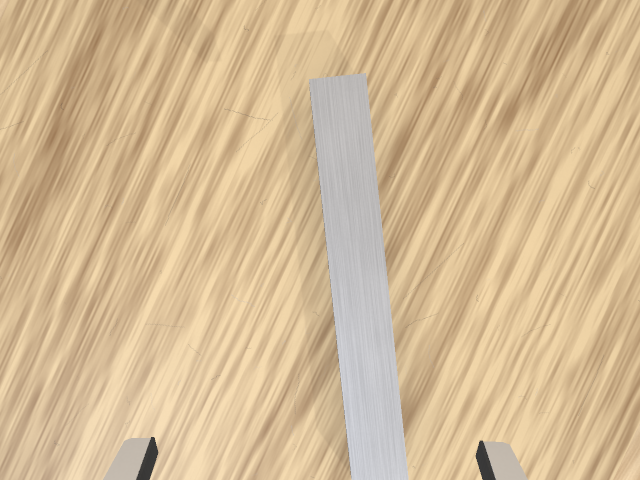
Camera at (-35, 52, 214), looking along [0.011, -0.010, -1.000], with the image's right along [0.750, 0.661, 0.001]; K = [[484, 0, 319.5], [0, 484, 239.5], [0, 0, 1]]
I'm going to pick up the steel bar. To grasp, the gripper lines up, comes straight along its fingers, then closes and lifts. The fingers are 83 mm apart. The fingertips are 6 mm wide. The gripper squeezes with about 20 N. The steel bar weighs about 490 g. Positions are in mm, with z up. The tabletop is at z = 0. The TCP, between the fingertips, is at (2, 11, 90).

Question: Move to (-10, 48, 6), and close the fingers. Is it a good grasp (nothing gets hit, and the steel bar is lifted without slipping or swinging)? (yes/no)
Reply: yes

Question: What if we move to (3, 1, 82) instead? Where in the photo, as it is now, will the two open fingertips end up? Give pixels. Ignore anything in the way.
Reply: (148, 460) and (450, 463)
